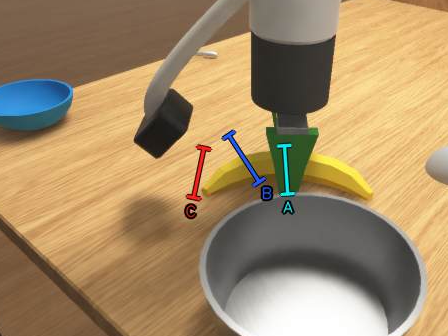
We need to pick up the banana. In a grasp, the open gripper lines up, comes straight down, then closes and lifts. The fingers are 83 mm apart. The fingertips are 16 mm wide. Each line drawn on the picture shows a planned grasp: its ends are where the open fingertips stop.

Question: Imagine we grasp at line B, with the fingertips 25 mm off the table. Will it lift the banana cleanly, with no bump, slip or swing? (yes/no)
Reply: no
